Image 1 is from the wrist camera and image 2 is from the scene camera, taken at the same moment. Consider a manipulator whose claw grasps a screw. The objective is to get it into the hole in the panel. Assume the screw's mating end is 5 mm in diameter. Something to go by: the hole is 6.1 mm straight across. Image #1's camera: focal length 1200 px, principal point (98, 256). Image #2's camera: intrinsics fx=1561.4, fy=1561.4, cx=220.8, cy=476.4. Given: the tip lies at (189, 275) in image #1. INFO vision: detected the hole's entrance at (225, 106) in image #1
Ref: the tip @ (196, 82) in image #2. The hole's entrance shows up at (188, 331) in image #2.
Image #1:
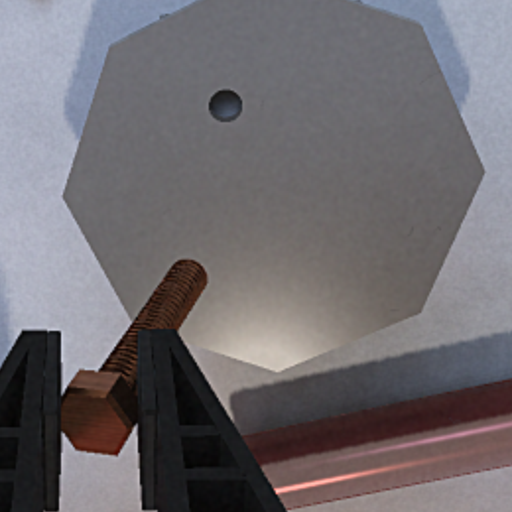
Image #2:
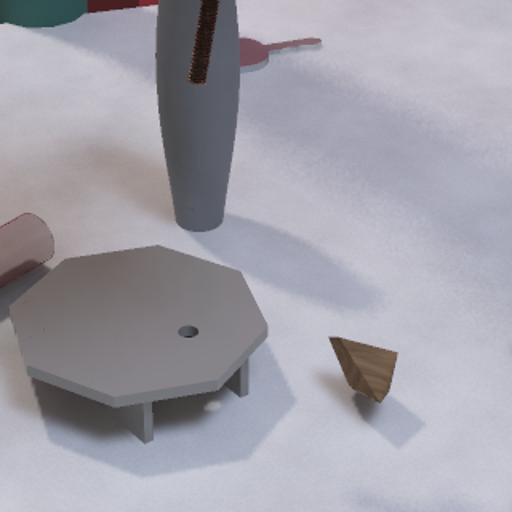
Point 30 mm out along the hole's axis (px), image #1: (226, 153)
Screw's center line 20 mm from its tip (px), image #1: (134, 358)
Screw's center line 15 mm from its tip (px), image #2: (206, 24)
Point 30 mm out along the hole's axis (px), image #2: (186, 244)
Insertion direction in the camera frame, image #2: [0.00, 0.75, 0.66]
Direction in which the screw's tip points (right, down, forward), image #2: [-0.18, 0.87, 0.45]
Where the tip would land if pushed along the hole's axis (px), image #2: (199, 324)
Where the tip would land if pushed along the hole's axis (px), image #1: (200, 112)
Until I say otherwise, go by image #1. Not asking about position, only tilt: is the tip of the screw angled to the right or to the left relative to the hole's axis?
Right
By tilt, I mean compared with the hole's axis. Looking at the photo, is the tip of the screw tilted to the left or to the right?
To the right.
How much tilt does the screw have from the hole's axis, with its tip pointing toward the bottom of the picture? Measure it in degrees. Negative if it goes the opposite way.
-6
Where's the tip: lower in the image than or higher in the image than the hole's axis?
Lower
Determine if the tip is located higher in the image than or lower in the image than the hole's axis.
Lower
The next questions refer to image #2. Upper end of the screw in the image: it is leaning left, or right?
right
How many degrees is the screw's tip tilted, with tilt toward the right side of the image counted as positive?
-10°
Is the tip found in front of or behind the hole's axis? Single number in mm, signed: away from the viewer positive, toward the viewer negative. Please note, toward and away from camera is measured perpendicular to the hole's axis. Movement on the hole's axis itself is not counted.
3.5
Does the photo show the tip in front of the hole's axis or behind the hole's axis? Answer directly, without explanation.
Behind
